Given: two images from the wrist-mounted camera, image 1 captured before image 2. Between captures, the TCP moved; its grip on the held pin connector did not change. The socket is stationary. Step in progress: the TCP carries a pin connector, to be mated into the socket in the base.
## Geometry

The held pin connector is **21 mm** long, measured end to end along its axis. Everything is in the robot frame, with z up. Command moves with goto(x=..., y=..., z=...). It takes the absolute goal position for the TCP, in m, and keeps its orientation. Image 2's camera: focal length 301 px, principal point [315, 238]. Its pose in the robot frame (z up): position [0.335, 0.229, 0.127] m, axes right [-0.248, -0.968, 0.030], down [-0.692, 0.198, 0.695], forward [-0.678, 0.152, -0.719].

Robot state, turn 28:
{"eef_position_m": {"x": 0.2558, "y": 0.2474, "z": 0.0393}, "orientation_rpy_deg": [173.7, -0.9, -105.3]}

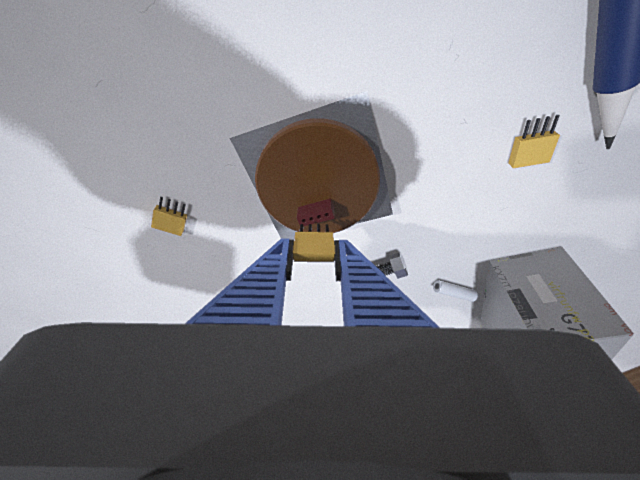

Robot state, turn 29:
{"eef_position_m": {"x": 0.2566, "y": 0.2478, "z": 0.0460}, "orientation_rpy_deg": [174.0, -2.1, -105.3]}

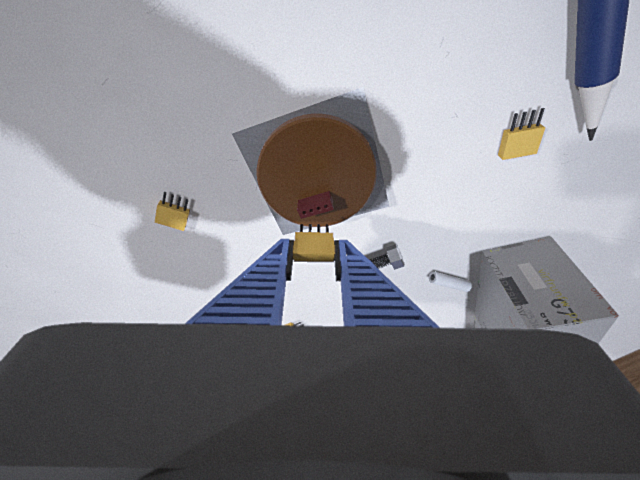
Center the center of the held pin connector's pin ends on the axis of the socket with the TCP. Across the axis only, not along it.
goto(x=0.2558, y=0.2477, z=0.0461)
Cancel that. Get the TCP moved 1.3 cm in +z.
goto(x=0.2566, y=0.2478, z=0.0590)
